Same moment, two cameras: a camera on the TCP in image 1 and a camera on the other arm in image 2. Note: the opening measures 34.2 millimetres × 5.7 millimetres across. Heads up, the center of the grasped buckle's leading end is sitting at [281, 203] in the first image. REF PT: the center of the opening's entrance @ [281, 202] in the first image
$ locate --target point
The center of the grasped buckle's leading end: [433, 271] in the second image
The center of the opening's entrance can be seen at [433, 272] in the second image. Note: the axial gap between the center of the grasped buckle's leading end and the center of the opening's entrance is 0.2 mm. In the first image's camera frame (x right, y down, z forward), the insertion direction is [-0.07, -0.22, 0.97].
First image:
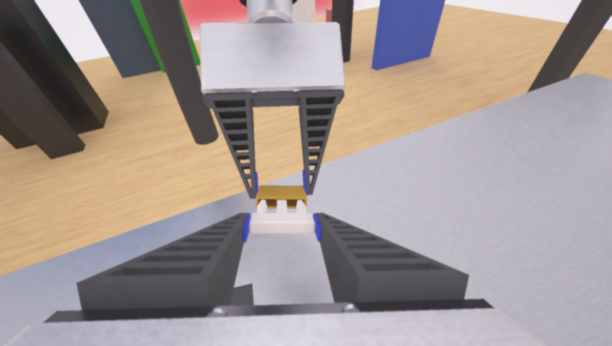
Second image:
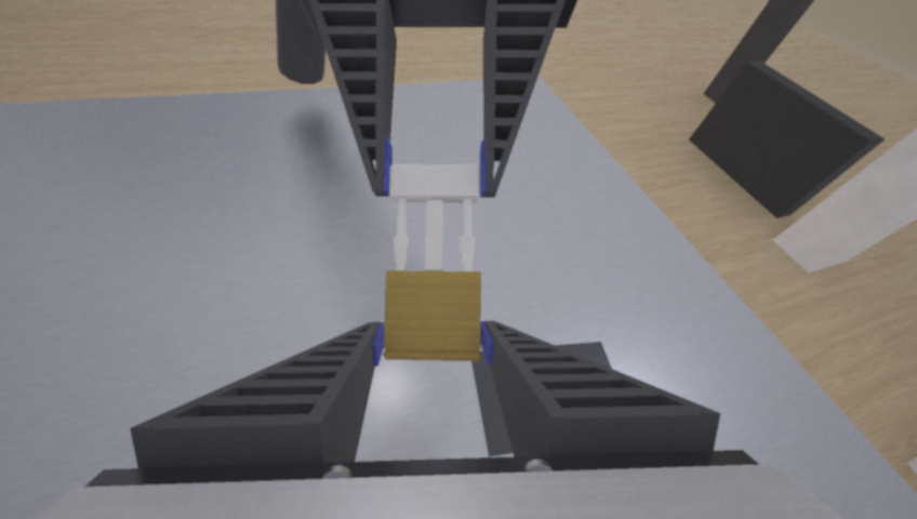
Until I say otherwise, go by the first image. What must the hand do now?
It's lined up and straight, so slide it straight in.

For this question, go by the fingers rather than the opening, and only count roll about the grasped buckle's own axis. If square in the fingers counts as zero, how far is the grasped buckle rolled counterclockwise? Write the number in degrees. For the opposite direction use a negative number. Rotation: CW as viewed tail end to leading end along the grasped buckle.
0
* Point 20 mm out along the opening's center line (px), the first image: [281, 212]
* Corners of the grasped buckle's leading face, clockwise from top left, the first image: [260, 199], [302, 199], [301, 206], [261, 206]
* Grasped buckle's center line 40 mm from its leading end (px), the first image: [282, 225]
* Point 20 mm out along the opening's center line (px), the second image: [434, 223]
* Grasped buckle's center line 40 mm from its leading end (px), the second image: [435, 175]
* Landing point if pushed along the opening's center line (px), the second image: [433, 272]
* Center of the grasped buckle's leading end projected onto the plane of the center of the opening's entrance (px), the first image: [281, 202]

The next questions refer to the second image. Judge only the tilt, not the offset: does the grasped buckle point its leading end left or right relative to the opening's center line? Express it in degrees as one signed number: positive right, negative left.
0
